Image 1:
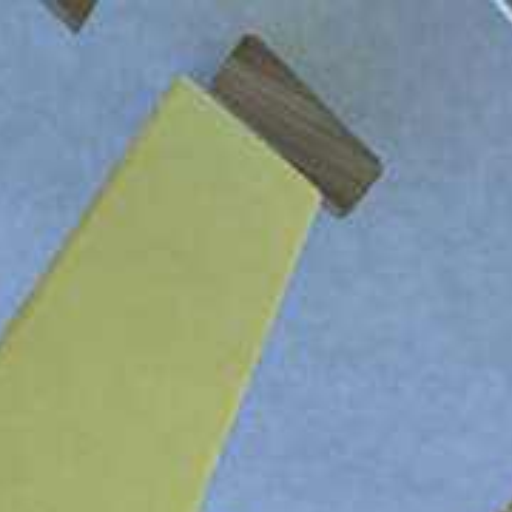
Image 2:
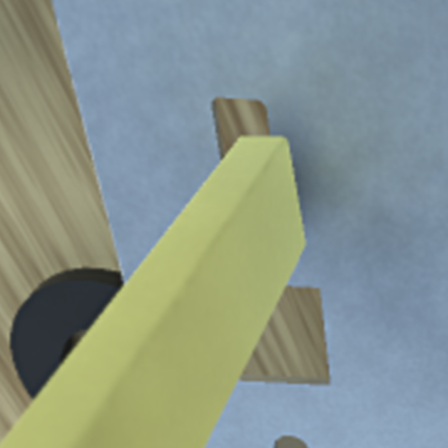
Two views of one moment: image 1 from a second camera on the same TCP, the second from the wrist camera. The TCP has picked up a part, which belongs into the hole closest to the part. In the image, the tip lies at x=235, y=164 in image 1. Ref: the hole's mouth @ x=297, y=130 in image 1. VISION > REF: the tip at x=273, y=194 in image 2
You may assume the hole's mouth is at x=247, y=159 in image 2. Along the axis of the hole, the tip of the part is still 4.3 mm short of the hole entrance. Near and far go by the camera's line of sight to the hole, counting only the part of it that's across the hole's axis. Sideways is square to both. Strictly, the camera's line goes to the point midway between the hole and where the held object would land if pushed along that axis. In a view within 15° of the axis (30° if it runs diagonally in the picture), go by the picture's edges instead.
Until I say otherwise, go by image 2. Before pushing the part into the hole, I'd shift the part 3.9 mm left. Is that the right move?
Not yet. Roll the part 3 degrees clockwise, as seen from its back end. Then make that move, and guide it straight in.

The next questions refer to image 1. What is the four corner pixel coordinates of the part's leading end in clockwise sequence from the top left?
x=179, y=69, x=324, y=195, x=286, y=251, x=143, y=132

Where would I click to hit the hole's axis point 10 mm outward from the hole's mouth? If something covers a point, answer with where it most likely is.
x=270, y=180

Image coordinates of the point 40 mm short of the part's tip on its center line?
x=93, y=435

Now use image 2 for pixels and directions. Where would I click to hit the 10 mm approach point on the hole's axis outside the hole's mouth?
x=226, y=192

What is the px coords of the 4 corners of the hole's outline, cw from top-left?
x=209, y=96, x=265, y=100, x=281, y=218, x=229, y=214

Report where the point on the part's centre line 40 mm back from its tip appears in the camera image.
x=167, y=365

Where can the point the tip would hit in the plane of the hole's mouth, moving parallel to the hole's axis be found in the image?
x=280, y=180

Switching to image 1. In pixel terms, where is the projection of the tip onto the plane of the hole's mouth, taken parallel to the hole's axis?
x=248, y=143
